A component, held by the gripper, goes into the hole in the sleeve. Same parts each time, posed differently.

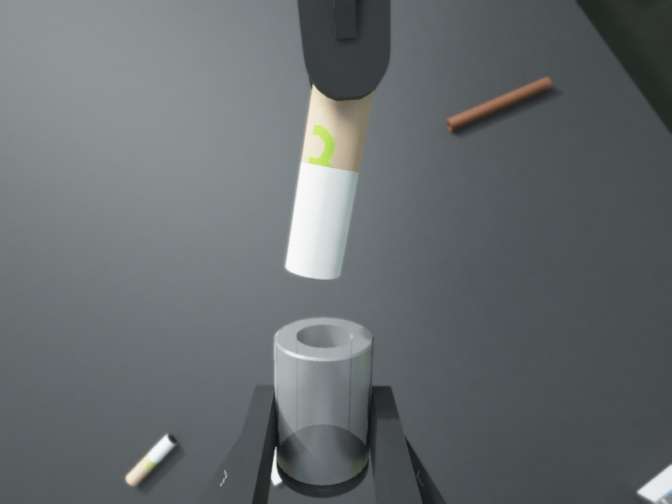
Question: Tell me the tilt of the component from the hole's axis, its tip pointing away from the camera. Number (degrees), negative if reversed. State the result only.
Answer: 1

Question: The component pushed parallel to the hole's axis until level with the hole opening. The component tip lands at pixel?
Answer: (312, 332)

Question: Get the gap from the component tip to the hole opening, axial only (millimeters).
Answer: 13

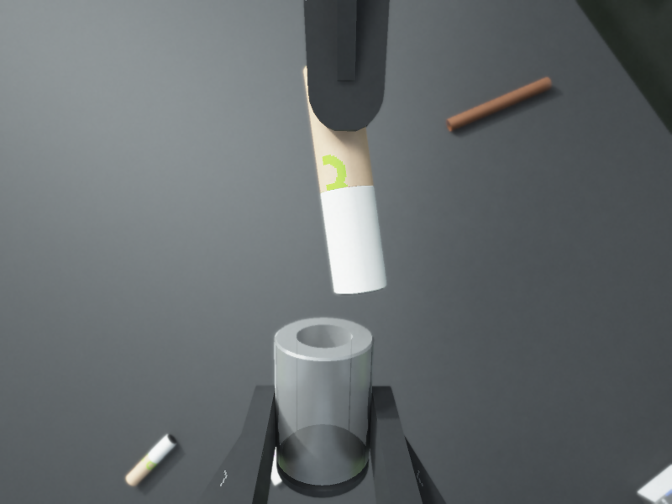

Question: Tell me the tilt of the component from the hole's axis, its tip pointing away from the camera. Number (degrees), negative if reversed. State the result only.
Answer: -9

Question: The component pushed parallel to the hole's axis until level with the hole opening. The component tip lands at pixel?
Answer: (359, 328)

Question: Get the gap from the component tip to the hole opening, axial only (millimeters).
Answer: 8

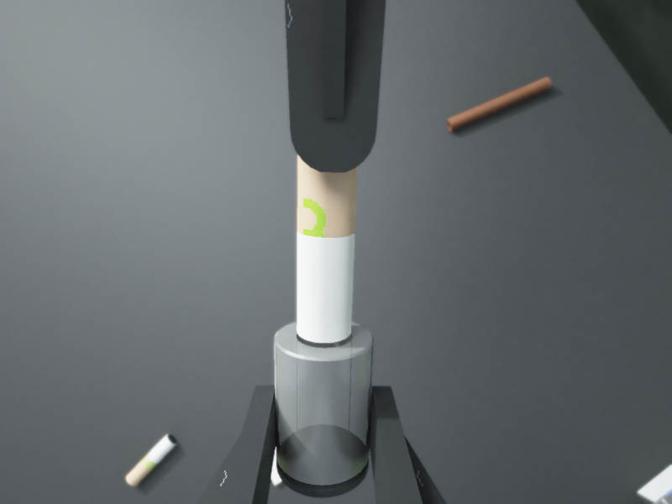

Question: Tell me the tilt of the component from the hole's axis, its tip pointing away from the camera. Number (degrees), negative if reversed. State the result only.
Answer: 1

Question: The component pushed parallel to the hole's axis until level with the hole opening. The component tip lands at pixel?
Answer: (324, 335)

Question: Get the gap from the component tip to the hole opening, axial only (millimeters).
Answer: 1

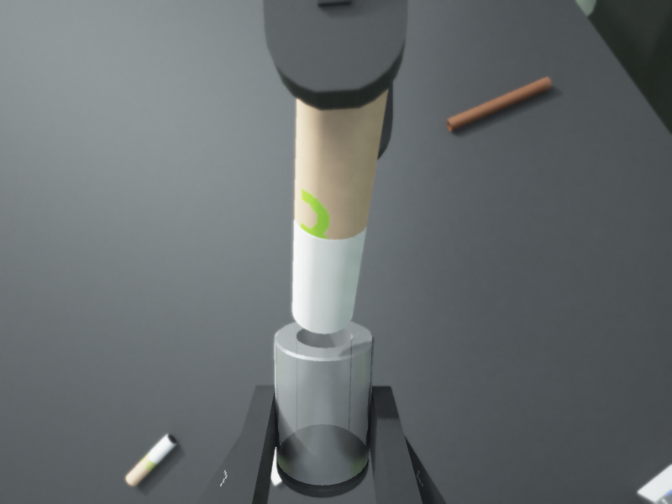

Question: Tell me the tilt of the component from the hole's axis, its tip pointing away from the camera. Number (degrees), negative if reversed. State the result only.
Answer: 27

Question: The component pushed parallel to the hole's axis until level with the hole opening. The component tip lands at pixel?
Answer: (322, 351)

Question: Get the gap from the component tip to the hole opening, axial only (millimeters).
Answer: 8

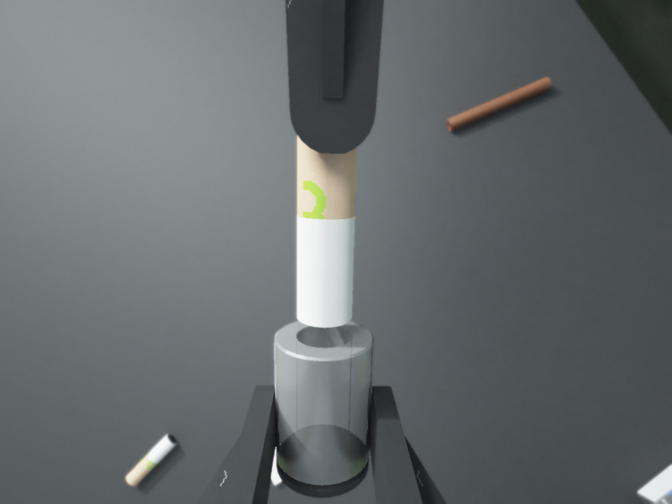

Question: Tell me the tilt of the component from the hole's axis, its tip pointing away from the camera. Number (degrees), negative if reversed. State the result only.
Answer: 0

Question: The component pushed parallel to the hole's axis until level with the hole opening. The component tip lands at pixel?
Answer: (324, 335)

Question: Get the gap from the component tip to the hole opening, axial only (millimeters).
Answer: 4

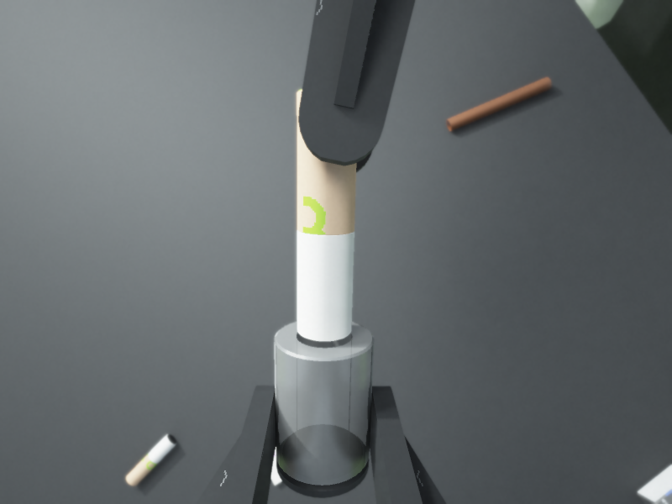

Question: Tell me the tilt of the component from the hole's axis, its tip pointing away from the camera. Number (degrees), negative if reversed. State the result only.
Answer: 0

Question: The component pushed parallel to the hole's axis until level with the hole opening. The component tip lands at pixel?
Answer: (324, 335)

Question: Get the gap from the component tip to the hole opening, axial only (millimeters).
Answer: 1

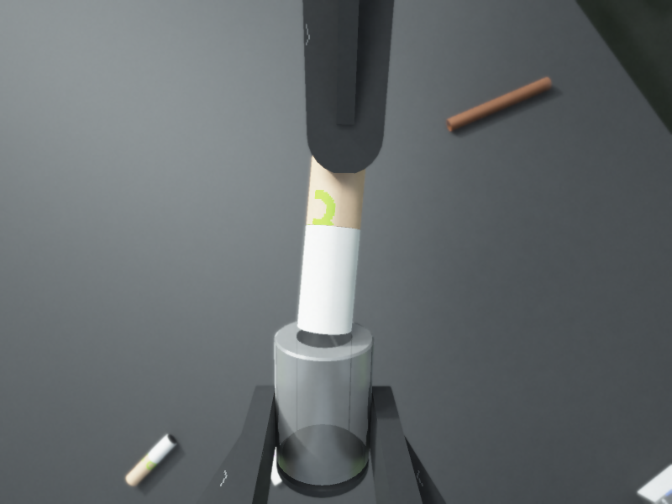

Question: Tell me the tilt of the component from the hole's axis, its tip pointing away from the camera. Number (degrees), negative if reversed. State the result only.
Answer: -12

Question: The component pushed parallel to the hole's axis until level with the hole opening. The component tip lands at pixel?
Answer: (324, 335)

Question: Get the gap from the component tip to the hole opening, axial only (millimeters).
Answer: 1

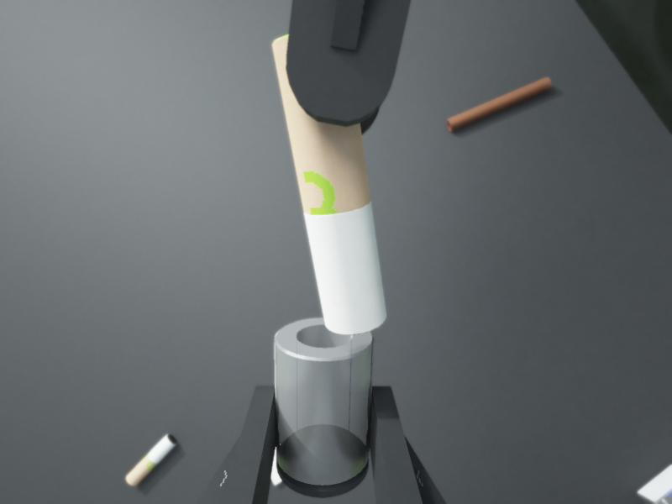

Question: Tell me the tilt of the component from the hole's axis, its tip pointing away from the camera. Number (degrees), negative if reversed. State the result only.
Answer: 6

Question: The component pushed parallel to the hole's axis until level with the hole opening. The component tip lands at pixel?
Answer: (354, 357)

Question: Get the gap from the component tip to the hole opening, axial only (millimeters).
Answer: 7
